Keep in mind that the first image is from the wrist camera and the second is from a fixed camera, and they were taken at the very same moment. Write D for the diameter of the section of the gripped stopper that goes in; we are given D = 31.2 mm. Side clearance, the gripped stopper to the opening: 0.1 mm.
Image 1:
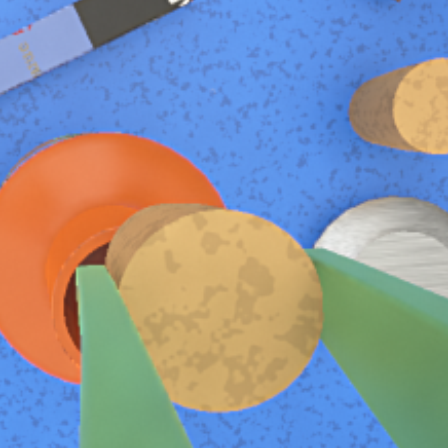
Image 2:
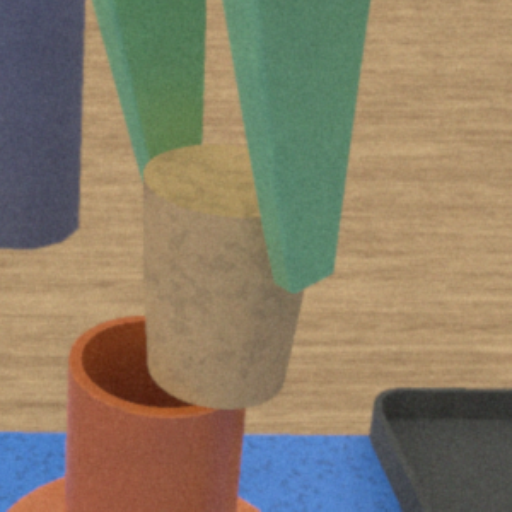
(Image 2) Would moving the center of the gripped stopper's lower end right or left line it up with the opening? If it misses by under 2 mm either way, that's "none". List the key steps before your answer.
Leading end at (215, 368), opening at (157, 361)
Gap along the axis ≈ 0.2 mm
Pushed straight in, it lands at (215, 369)
Its miss has a component of 58.4 px right
Scale that way ≈ 4.98 px/mm
Offset = 58.4 / 4.98 = 11.7 mm
So: Left
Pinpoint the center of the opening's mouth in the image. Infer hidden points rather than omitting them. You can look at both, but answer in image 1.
(135, 307)
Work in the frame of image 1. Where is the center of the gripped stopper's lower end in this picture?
(168, 265)
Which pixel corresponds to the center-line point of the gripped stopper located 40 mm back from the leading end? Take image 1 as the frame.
(215, 308)
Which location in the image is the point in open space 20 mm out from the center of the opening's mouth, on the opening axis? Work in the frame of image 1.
(150, 331)
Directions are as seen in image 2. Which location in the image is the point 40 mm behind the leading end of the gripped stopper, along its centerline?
(229, 191)
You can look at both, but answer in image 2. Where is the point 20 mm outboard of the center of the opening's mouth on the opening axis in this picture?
(162, 276)
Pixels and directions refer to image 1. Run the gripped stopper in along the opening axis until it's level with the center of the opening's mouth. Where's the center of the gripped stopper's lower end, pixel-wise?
(168, 265)
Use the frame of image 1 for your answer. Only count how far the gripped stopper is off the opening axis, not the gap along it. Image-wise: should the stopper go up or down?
Down
